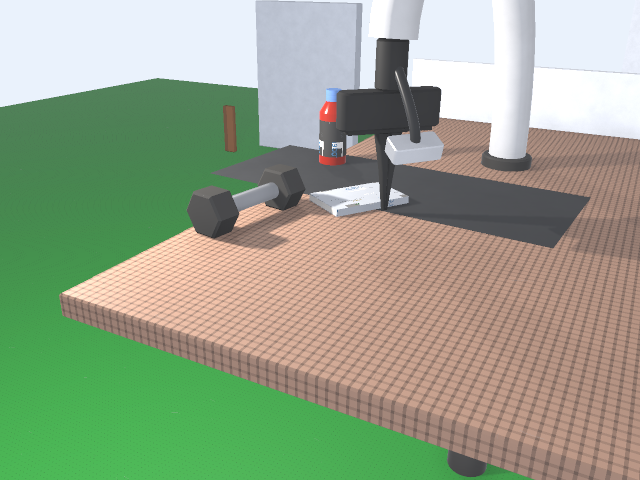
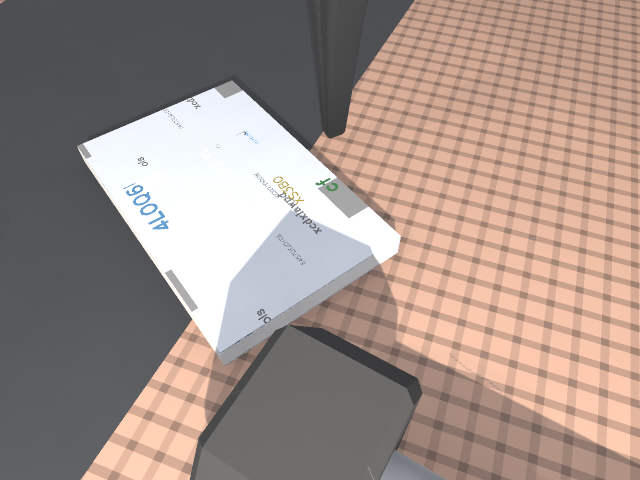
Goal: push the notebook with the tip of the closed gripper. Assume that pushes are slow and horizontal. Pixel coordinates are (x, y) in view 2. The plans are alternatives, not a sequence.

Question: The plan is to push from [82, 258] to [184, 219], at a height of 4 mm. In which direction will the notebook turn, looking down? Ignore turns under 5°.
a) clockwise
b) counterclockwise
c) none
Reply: c

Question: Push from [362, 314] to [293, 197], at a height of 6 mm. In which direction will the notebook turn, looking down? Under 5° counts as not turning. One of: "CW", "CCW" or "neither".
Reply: CCW

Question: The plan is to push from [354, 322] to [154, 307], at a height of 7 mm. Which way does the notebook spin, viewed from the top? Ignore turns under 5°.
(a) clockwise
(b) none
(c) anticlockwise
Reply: a

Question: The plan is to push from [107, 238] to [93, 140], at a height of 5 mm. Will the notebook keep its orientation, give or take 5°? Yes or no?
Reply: No

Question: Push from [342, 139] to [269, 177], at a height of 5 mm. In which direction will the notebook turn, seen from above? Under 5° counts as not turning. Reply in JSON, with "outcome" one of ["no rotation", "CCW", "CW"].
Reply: {"outcome": "no rotation"}

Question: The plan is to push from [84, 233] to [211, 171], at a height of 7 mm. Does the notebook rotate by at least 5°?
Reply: Yes.

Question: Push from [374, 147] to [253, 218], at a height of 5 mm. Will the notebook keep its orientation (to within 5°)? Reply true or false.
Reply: false

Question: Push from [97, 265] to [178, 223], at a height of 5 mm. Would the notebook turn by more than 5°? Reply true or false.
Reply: false

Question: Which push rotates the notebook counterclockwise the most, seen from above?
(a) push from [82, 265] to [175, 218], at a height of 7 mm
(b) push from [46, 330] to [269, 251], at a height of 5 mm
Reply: (b)

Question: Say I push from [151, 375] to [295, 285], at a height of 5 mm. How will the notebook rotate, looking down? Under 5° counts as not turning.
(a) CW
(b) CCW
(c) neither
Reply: b
